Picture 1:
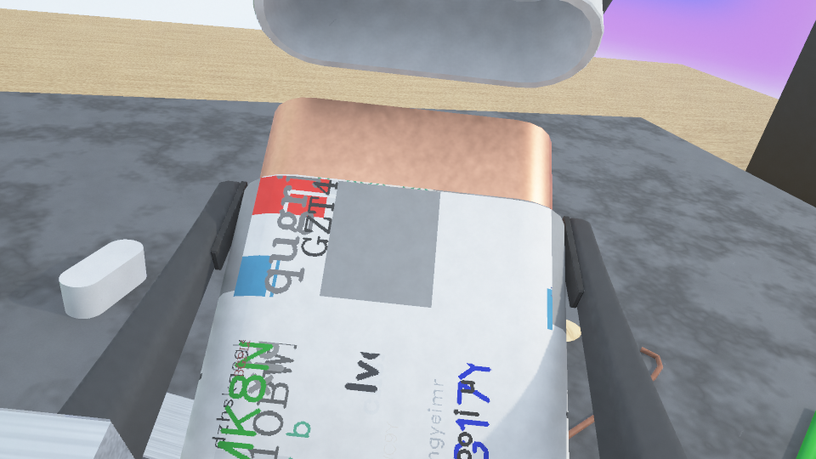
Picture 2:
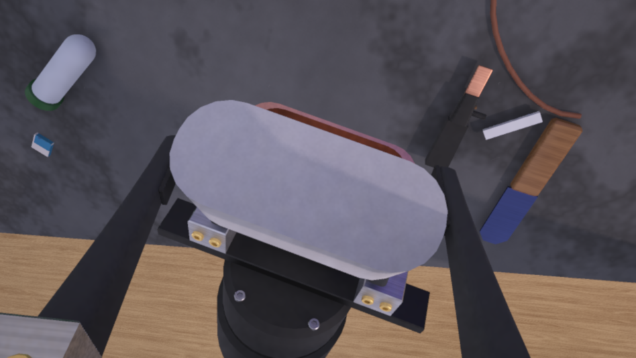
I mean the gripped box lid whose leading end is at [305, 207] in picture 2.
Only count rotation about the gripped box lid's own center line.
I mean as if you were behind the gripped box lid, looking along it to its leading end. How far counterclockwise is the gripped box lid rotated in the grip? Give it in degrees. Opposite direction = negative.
-14.0
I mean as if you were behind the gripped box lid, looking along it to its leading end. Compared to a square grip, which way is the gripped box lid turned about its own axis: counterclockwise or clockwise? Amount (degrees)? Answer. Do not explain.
clockwise, 14.0°
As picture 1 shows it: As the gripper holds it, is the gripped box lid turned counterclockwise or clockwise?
counterclockwise
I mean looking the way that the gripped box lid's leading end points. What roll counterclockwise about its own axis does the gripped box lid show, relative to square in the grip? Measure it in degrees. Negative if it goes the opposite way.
-14.0
